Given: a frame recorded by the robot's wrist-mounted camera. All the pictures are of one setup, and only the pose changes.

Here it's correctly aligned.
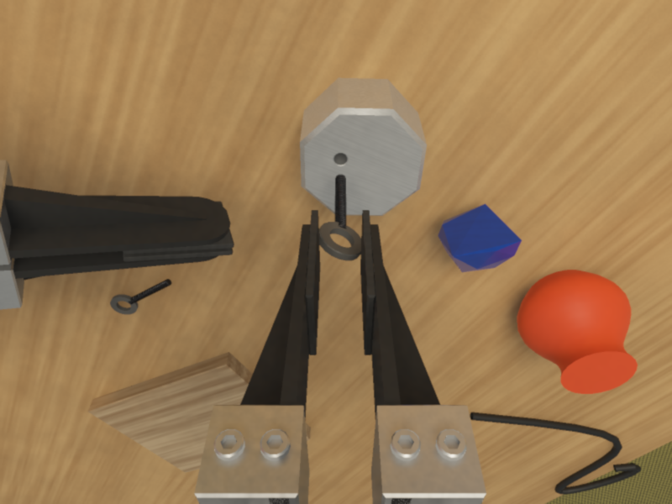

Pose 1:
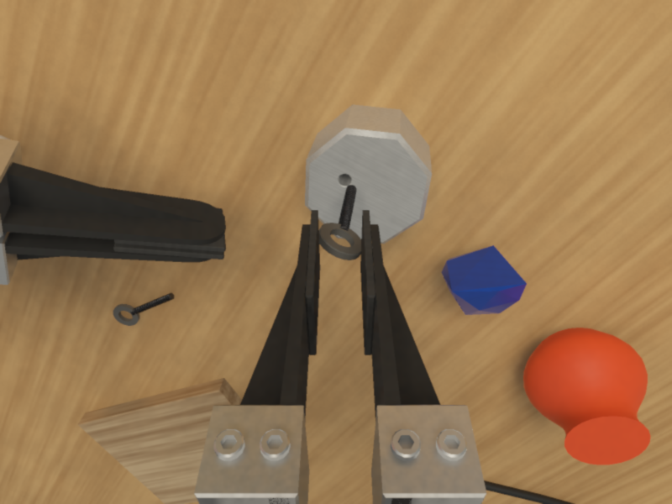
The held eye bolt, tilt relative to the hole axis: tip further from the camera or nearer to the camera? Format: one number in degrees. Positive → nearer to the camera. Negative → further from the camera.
0.0

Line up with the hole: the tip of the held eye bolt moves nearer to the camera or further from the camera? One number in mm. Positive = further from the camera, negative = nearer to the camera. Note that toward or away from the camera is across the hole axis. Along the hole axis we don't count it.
1.6
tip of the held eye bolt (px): (351, 189)
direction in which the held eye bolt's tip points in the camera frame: [0.11, -0.56, 0.82]

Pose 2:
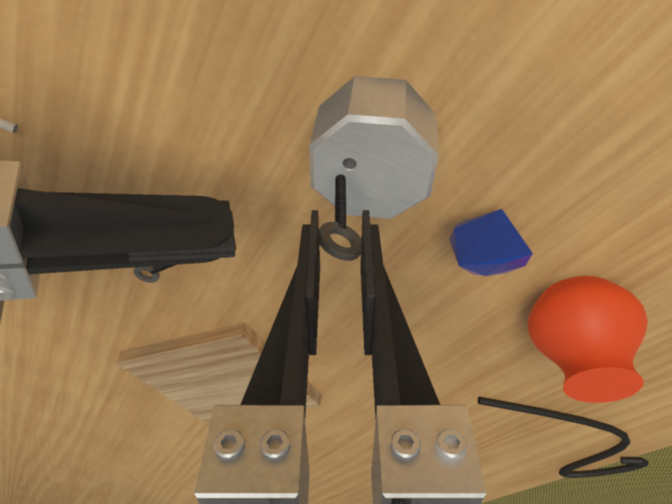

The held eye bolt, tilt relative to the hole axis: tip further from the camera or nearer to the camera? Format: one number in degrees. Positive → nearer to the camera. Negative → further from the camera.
-6.9

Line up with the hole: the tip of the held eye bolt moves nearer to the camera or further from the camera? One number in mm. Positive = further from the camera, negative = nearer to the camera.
0.8
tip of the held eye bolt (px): (340, 178)
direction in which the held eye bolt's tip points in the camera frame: [0.00, -0.66, 0.75]

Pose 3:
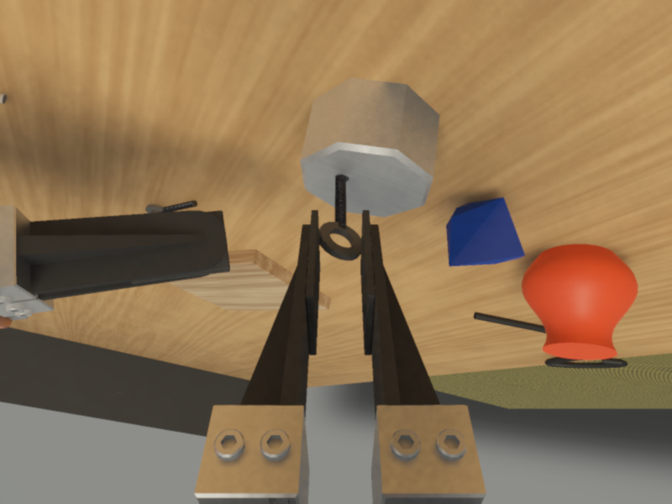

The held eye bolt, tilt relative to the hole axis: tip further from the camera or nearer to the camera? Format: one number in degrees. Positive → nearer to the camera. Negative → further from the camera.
-27.2

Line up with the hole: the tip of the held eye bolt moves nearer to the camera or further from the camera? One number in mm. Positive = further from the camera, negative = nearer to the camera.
2.4
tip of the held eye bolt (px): (340, 178)
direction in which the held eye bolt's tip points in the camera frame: [0.00, -0.66, 0.75]

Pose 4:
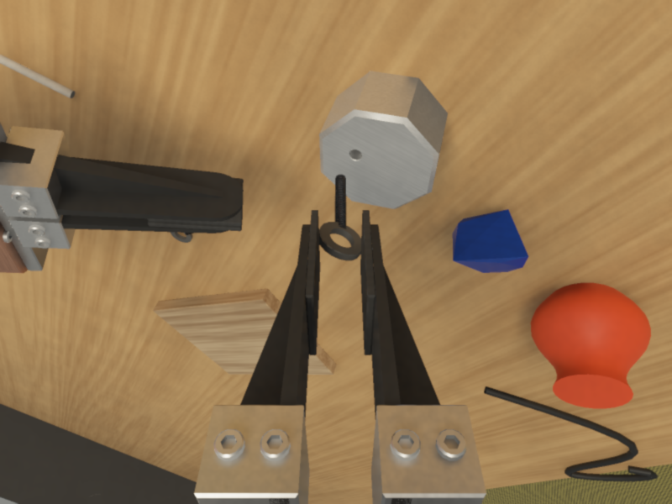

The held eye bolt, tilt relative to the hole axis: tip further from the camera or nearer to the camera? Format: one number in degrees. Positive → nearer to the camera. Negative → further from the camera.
-13.5

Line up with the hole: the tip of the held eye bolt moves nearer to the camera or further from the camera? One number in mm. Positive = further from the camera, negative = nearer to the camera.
7.1
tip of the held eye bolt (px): (340, 178)
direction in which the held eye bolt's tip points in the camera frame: [0.00, -0.66, 0.75]

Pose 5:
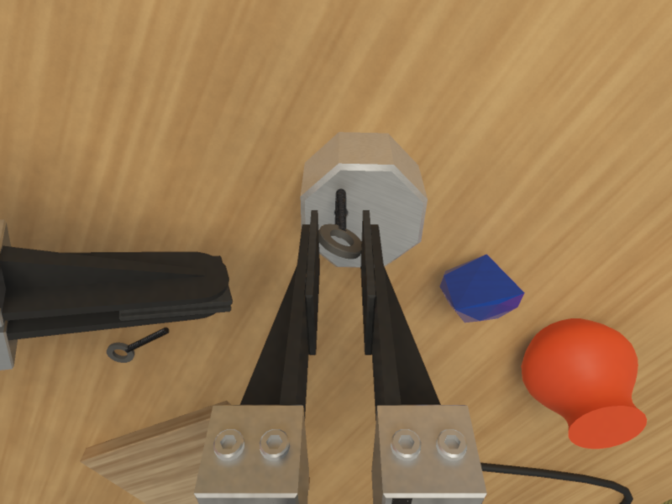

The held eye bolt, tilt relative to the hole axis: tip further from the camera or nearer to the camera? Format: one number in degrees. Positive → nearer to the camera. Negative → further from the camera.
-6.0

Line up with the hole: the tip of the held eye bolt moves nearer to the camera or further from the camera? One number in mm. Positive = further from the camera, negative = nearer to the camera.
9.1
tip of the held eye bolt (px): (340, 193)
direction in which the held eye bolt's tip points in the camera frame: [0.00, -0.52, 0.85]

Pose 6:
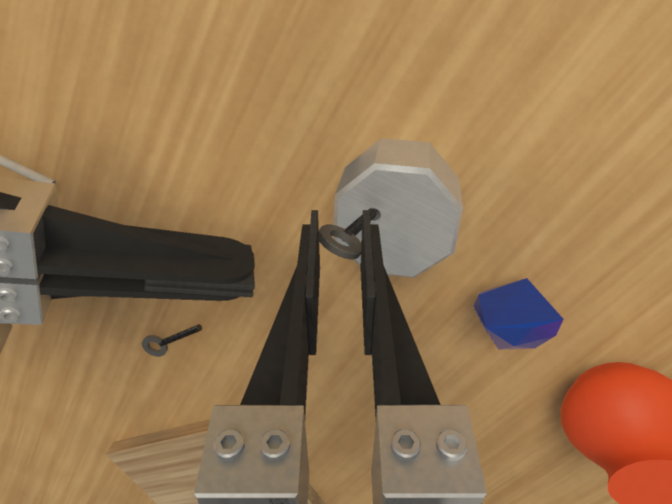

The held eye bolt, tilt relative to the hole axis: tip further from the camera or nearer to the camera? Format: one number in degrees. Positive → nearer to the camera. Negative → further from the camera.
-10.1

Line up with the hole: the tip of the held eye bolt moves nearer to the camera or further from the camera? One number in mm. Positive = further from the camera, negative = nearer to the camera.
2.4
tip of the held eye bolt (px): (371, 212)
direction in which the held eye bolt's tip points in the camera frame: [0.33, -0.32, 0.89]

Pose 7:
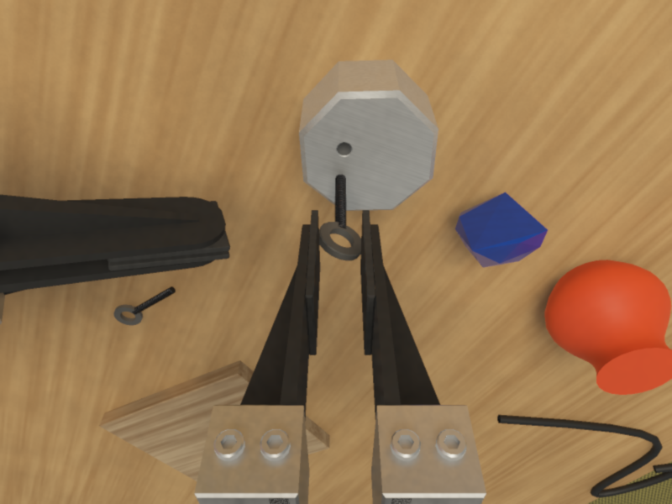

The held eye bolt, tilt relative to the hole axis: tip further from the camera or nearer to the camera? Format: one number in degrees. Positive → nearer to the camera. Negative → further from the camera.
0.0

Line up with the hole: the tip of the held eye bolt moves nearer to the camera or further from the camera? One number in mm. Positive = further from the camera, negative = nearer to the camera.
-10.9
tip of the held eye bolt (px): (340, 178)
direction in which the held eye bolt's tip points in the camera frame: [0.00, -0.66, 0.75]
